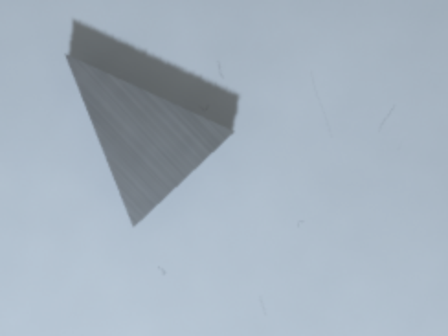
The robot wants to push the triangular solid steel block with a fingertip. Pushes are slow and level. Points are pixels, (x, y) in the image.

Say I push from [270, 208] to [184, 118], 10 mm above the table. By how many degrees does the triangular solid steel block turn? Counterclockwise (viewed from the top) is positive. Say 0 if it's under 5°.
29
